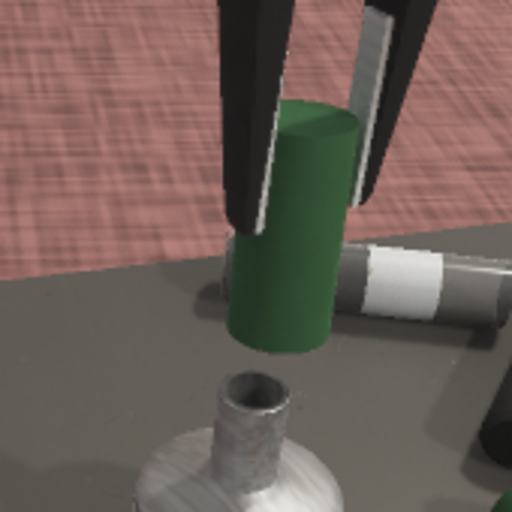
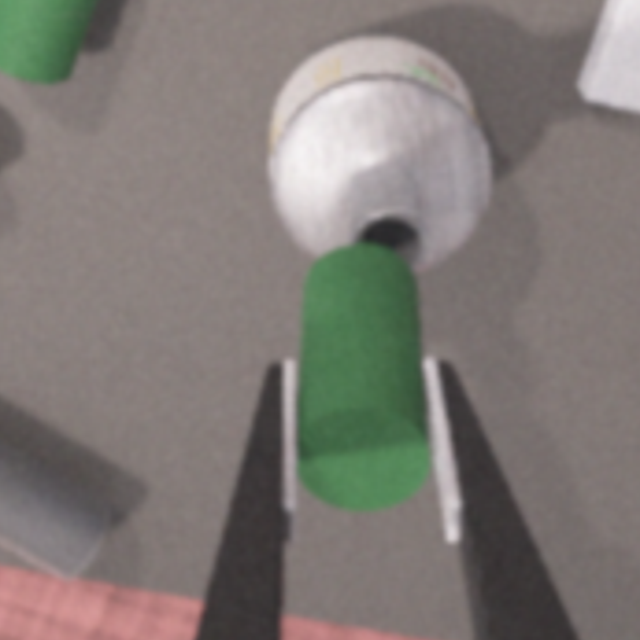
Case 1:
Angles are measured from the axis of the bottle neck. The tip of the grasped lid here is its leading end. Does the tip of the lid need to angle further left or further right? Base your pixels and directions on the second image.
Further left
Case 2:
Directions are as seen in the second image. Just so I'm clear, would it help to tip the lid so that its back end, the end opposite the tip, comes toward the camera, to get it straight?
Yes
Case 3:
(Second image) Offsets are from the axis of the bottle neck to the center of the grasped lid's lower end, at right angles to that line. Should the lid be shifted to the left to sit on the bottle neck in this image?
No
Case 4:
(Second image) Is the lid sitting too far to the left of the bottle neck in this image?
Yes
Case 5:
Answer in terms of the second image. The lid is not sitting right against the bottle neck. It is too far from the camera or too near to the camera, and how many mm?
Too far from the camera, by 1.5 mm.
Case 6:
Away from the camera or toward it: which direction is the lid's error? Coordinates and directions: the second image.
Away from the camera.
